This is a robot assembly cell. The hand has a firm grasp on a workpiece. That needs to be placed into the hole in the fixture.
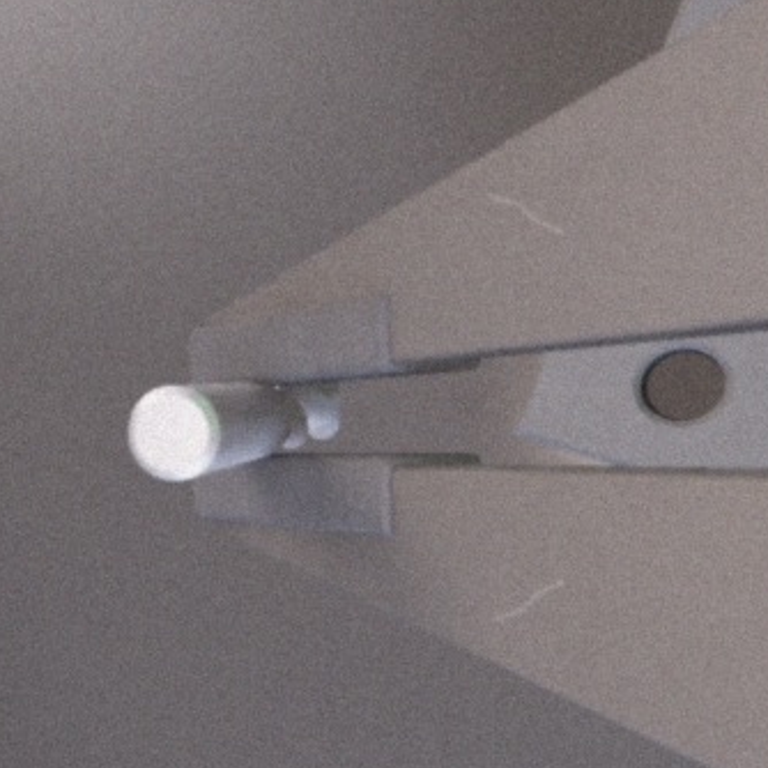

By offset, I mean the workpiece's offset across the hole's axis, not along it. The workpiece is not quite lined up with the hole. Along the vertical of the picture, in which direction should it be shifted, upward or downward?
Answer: Upward

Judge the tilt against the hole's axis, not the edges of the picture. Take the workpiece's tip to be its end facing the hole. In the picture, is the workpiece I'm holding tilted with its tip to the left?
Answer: Yes

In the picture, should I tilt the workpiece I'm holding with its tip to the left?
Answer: No

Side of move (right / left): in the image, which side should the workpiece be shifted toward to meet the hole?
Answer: Right
